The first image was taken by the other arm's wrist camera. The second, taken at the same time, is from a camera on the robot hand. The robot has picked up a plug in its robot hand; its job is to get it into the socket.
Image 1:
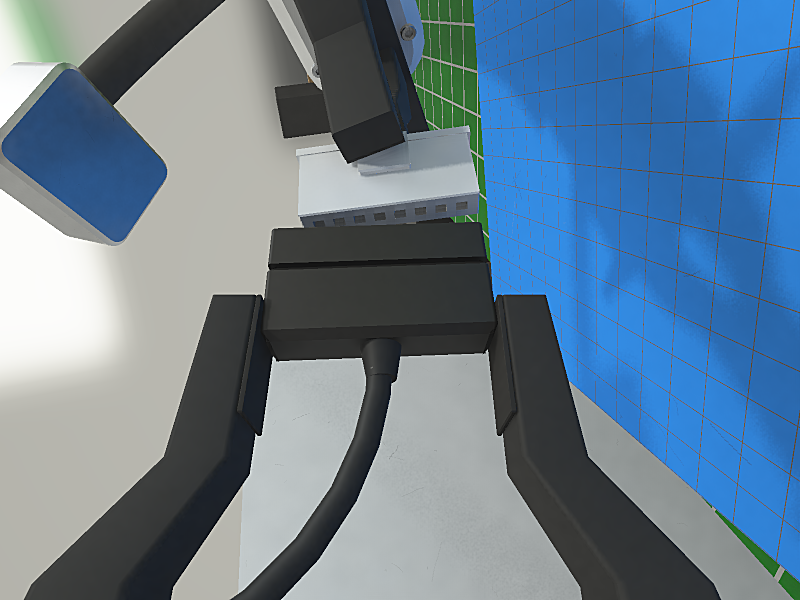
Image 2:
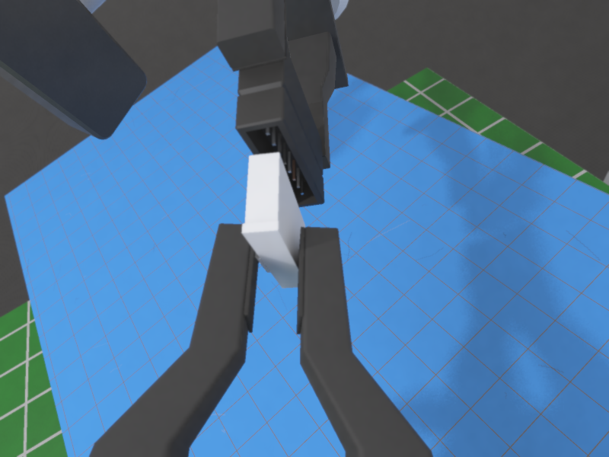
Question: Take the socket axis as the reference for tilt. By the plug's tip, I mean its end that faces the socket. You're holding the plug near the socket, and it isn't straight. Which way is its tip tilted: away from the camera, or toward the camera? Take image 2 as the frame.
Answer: away
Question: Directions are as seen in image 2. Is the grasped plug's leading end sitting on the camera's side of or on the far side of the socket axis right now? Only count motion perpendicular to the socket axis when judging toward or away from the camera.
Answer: far side
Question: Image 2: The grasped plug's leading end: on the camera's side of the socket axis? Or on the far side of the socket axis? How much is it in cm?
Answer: 0.33 cm to the far side
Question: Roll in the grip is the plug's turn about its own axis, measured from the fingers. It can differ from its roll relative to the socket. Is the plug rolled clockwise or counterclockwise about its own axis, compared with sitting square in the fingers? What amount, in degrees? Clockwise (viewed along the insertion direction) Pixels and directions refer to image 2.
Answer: 12 degrees counterclockwise
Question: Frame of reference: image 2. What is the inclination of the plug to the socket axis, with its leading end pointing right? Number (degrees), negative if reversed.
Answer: +1
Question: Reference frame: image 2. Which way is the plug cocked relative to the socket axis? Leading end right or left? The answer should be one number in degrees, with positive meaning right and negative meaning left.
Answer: +1
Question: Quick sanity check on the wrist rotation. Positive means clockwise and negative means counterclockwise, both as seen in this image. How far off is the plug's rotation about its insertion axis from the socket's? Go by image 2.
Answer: 6°
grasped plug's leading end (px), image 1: (390, 215)
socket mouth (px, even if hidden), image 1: (377, 241)
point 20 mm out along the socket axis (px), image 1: (376, 170)
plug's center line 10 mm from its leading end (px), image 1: (386, 179)
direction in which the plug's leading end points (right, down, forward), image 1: [0.08, 0.85, -0.52]
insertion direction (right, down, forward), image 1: [0.04, 0.85, -0.52]
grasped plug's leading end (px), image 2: (281, 195)
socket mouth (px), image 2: (287, 172)
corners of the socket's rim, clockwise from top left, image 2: (245, 131), (277, 125), (317, 202), (294, 205)
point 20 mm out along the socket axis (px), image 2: (287, 245)
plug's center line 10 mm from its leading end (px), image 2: (281, 230)
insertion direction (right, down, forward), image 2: [-0.02, -0.92, 0.40]
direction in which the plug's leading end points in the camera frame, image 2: [-0.01, -0.90, 0.43]
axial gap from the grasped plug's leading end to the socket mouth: 0.47 cm
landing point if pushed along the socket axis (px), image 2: (281, 179)
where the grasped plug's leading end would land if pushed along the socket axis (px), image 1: (390, 233)
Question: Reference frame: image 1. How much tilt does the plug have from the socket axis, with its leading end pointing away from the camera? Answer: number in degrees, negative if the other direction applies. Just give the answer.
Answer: 0
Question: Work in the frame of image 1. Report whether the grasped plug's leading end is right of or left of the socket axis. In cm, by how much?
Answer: 0.27 cm right
